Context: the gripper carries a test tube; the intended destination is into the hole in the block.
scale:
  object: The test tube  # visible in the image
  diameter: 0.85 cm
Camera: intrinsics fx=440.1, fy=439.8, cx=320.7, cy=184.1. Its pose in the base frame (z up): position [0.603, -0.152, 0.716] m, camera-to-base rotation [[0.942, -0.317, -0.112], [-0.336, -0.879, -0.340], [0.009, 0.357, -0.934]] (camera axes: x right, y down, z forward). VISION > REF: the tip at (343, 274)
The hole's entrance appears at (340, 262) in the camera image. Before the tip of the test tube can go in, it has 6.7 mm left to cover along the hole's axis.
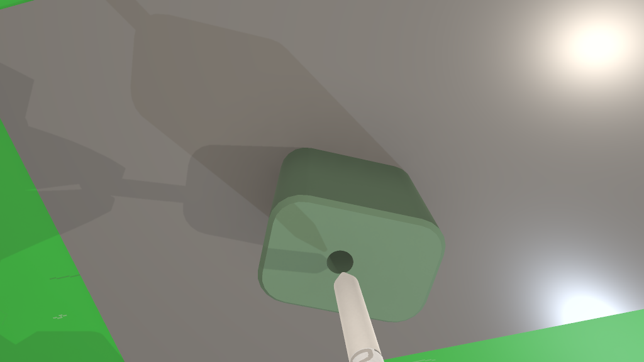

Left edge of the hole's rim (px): (326, 263)
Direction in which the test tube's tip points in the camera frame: [-0.08, -0.28, 0.96]
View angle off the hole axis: 31 deg
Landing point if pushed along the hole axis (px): (342, 264)
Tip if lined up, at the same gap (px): (340, 272)
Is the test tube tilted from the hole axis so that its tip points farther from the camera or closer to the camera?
Farther
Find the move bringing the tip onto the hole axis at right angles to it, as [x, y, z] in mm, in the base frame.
[-0.5, 1.3, 0.0]
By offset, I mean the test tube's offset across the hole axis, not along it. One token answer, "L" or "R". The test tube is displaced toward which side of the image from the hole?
R
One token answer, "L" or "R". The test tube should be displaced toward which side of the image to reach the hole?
L
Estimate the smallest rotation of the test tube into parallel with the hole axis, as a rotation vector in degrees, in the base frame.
[3, -5, 0]
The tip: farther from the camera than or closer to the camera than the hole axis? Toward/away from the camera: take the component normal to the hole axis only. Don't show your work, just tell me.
Farther
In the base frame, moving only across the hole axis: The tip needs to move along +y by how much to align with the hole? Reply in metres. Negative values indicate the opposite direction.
0.001
